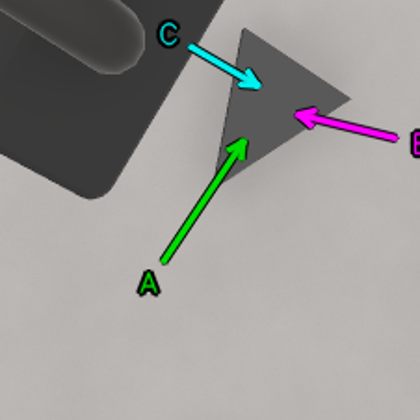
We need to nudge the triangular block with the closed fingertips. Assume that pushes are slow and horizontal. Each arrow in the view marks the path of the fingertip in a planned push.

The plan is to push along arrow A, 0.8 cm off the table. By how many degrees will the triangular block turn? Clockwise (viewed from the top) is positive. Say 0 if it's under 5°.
0
